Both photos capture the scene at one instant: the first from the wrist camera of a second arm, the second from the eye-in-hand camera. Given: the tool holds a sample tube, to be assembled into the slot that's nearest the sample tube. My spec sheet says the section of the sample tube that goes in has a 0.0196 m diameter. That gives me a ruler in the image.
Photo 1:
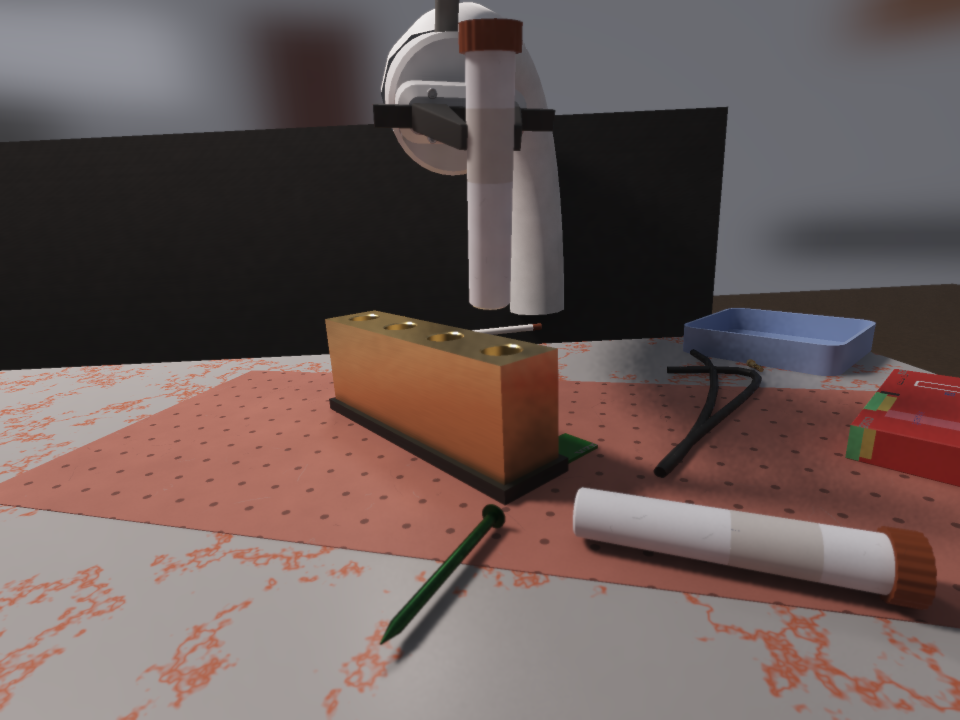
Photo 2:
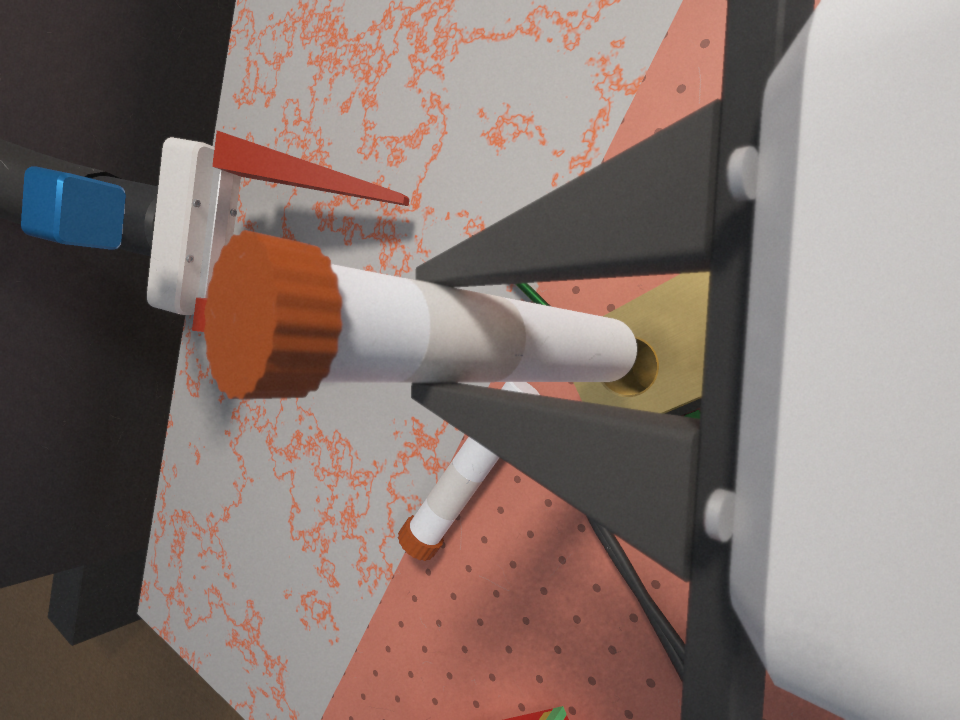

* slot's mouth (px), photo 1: [501, 349]
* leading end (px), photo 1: [489, 303]
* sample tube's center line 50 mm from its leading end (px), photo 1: [490, 194]
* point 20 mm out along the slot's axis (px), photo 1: [499, 309]
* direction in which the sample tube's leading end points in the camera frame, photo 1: [0.01, 0.89, 0.45]
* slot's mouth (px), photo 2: [626, 366]
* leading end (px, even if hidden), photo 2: [608, 350]
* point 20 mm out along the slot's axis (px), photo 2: [610, 365]
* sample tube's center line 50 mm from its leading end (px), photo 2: [507, 340]
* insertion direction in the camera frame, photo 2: [0.51, 0.02, 0.86]
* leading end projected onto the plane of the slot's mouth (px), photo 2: [627, 352]
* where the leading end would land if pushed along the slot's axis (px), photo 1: [491, 350]
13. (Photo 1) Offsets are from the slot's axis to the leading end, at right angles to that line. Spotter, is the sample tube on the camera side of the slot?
Yes
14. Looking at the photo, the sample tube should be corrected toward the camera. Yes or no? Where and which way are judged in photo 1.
No
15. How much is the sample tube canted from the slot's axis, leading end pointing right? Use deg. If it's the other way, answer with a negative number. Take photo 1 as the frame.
-3
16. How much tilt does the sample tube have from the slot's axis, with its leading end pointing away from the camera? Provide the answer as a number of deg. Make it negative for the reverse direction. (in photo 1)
+11
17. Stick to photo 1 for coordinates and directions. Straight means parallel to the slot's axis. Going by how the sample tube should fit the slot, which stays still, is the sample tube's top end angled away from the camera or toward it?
The top end is angled 11 degrees toward the camera.
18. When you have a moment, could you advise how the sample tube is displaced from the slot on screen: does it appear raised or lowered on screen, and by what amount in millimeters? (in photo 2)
Raised, 4.7 mm
